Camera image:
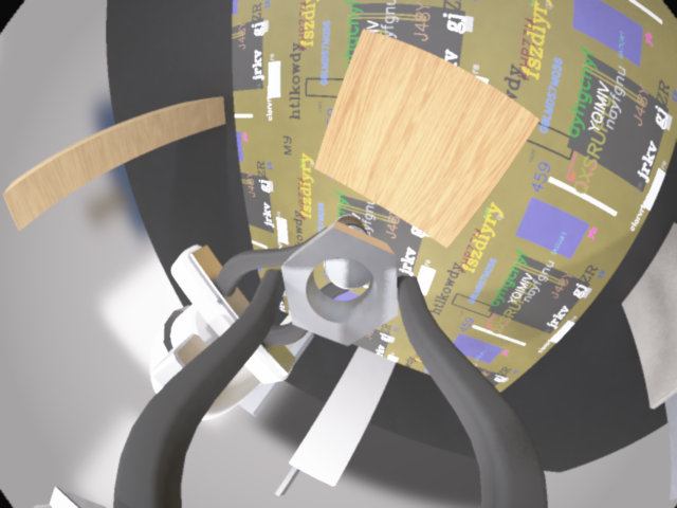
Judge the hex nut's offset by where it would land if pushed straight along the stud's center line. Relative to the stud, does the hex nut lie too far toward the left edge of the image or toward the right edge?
It lies too far toward the left edge.
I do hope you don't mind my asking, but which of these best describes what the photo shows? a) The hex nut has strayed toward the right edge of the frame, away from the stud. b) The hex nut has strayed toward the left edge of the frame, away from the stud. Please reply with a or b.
b
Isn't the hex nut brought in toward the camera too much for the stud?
No
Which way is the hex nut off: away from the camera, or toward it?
away
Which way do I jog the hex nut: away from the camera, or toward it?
toward
